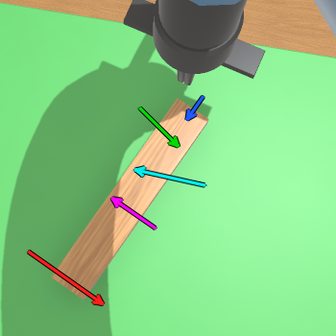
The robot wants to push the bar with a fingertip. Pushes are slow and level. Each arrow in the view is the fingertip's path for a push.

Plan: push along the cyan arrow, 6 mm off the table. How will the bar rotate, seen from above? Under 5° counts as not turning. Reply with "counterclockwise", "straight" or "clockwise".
counterclockwise
